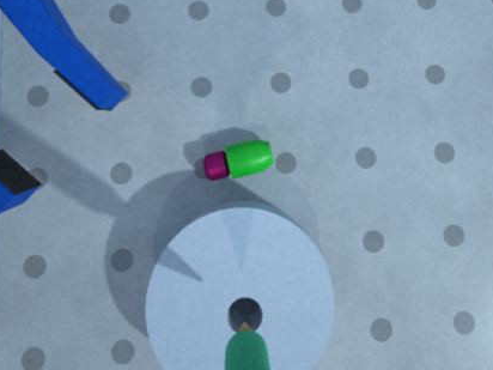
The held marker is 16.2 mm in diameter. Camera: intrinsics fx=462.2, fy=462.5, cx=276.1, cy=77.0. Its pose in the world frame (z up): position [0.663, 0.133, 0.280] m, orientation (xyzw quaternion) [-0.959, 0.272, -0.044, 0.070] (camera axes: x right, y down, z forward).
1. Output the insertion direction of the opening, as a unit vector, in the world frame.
[0.00, 0.00, -1.00]

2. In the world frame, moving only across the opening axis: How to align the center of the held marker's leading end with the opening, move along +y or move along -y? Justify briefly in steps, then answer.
Move right ≈ -0.2 mm, along [0.82, -0.57, 0.00]
Move farther from the camera ≈ 4.4 mm, along [-0.57, -0.82, 0.00]
y: -0.2 × -0.57 + 4.4 × -0.82 = -3.5 mm
Final answer: -y

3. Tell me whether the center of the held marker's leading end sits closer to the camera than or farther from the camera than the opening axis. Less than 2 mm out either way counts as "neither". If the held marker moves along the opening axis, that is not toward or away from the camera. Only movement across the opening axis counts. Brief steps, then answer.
Leading end at (244, 324), opening at (244, 316)
Gap along the axis ≈ 23.9 mm
Pushed straight in, it lands at (245, 306)
Its miss has a component of 9.3 px closer to the camera
Scale that way ≈ 2.13 px/mm
Offset = 9.3 / 2.13 = 4.4 mm
Final answer: closer

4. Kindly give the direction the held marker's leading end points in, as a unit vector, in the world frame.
[-0.05, 0.00, -1.00]

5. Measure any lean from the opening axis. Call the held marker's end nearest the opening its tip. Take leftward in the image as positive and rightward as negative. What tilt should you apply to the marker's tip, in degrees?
-2°

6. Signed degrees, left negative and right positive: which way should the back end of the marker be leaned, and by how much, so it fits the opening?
-2°
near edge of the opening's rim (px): (246, 297)
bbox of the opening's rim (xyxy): [227, 297, 262, 334]
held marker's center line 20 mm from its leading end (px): (245, 340)
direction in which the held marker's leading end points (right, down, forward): [-0.09, 0.18, 0.98]
